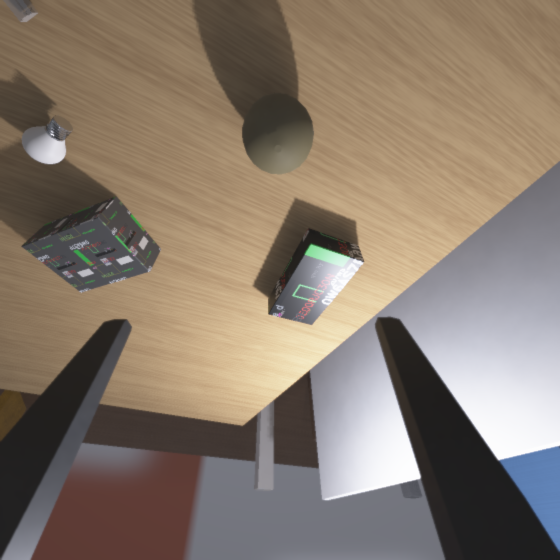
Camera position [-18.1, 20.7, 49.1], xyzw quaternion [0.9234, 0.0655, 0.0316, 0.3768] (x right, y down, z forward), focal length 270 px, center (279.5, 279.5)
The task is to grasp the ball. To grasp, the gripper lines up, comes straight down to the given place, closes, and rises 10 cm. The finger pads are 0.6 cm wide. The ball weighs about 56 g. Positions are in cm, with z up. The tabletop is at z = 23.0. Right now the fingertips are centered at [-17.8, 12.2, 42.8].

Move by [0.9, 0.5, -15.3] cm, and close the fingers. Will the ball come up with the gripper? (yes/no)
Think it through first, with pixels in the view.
Open fingertips: [216, 159] and [338, 159]
Their height above the table: 4.5 cm
Way in: clear.
The fingers overlap it by 1.0 cm from their tips.
They meet a corner or a slope.
That's too steep for friction to hold.
Answer: no

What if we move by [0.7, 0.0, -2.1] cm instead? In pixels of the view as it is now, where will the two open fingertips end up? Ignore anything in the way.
[164, 285] and [378, 283]

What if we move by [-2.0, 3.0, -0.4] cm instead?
[42, 249] and [349, 247]

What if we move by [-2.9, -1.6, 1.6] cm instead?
[42, 378] and [297, 375]

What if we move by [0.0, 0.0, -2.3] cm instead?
[149, 281] and [362, 279]
